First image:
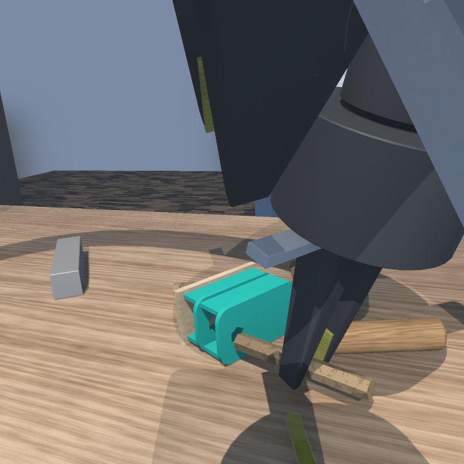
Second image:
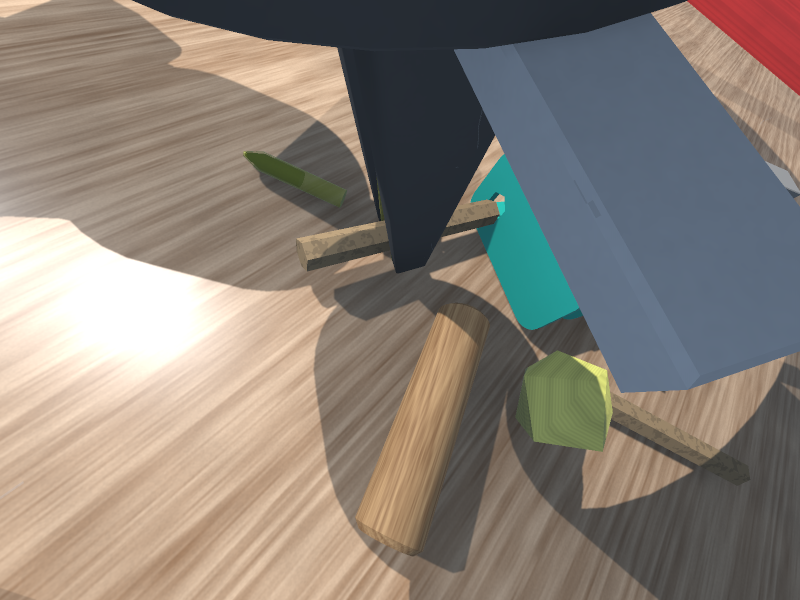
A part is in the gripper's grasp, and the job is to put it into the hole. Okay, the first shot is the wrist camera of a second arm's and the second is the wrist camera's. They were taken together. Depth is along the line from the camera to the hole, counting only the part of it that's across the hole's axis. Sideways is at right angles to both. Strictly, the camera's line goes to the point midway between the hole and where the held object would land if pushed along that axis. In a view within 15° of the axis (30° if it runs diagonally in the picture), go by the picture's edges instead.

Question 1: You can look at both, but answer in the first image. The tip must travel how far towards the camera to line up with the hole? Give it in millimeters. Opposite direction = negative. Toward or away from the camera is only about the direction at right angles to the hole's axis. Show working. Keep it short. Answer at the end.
The first image: tip at [239, 341], hole at [237, 335]
The second image: tip at [490, 211], hole at [496, 205]
Let g be the gap along the axis, d the offset away from the first image's camera, and s the offset downward in the first image
s ≈ 2.8 mm
In the first image it looks 2.6 mm out along the axis: 0.74 g + 0.67 d = 2.6
In the second image it looks 2.5 mm across the axis (down is positive): 0.99 d - 0.13 s = 2.5
Solving: g = 0.9 mm, d = 2.9 mm
Answer: 2.9
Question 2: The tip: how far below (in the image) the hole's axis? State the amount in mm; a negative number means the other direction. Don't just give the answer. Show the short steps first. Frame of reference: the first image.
Tip at [239, 341], hole at [237, 335]
Gap along the axis ≈ 0.9 mm
Pushed straight in, it lands at [238, 340]
Its miss has a component of 4.4 px toward the bottom of the picture
Scale that way ≈ 1.58 px/mm
Offset = 4.4 / 1.58 = 2.8 mm
Answer: 2.8
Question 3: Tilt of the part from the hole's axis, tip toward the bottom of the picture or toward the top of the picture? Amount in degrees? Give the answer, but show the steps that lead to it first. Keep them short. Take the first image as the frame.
Tip at [239, 341]
50 mm back along its center line: [306, 365]
If it were straight, that would be at [298, 374]
The difference has a component of 11.1 px toward the top of the picture
At about 1.8 px/mm, that's 11.1 / 1.8 = 6.2 mm
Its tail end leans asin(6.2 / 50) = 7° that way, so its tip points toward the bottom of the picture
Answer: Down, 7°
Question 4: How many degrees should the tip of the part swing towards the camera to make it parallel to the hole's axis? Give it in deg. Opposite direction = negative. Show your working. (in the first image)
Tip at [239, 341]
50 mm back along its center line: [306, 365]
If it were straight, that would be at [298, 374]
The difference has a component of 4.4 px further from the camera
At about 1.0 px/mm, that's 4.4 / 1.0 = 4.4 mm
Its tail end leans asin(4.4 / 50) = 5° that way, so its tip points nearer to the camera
Answer: -5
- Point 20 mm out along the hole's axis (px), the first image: [259, 347]
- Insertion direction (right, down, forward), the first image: [-0.65, -0.19, 0.74]
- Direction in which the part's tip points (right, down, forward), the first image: [-0.75, -0.12, 0.65]
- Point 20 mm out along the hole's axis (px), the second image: [459, 208]
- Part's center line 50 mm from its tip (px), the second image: [398, 232]
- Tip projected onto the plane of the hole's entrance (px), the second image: [491, 211]
